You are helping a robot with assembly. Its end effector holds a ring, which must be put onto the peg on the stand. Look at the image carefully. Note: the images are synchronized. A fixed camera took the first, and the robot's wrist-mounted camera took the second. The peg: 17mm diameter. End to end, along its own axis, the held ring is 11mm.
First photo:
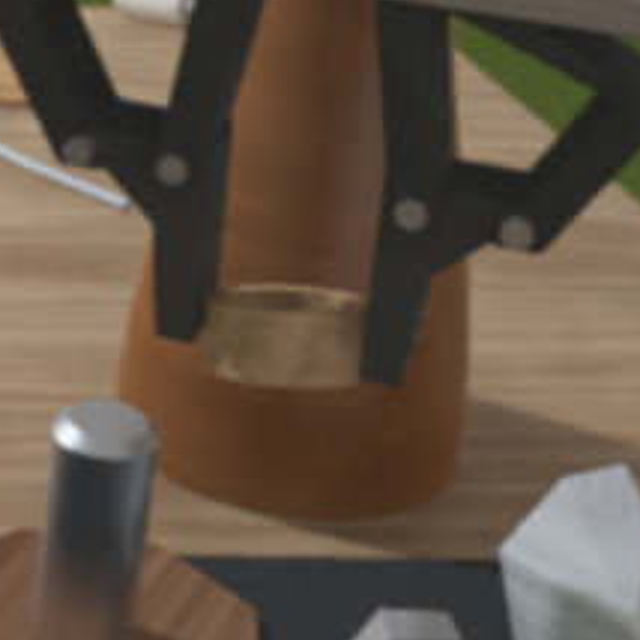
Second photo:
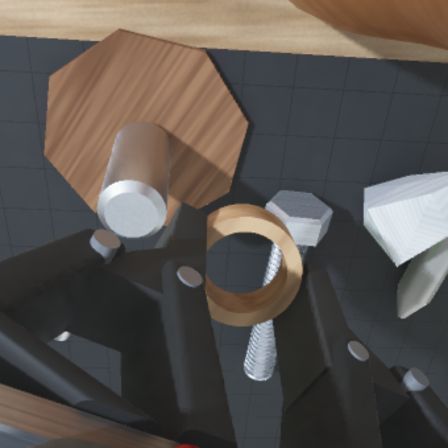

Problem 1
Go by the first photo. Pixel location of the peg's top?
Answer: [107, 419]
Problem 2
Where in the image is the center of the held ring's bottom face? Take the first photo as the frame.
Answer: [285, 371]
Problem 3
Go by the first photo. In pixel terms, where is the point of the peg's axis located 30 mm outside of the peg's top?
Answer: [127, 245]
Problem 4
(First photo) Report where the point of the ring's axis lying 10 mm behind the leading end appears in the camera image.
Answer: [287, 307]
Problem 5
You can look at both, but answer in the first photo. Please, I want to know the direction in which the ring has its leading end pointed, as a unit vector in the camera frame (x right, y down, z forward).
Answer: [-0.03, 1.00, 0.01]
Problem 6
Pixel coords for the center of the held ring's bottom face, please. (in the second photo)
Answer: [241, 256]
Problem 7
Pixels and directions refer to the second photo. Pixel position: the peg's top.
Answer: [131, 215]
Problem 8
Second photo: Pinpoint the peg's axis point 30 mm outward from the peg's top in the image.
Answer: [117, 293]
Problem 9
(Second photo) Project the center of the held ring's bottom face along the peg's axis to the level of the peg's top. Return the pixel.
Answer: [238, 230]
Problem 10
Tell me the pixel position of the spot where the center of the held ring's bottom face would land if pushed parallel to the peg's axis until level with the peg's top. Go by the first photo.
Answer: [276, 434]
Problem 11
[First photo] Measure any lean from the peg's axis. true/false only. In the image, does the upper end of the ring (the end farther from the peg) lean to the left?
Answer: true
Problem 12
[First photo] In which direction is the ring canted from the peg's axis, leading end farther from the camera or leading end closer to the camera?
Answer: closer
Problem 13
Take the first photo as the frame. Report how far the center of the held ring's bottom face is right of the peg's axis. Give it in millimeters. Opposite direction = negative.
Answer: 26.6
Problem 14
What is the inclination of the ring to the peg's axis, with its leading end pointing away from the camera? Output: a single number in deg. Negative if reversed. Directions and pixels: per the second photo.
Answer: 16.2
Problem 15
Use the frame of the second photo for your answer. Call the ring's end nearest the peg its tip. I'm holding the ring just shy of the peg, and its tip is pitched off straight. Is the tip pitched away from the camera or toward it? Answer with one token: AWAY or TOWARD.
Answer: AWAY
